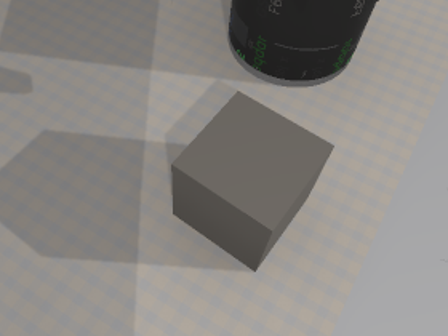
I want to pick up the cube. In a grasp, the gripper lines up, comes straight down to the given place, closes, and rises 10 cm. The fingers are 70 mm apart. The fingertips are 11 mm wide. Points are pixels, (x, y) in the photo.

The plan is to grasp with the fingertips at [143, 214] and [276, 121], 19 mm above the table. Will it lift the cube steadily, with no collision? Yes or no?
Yes
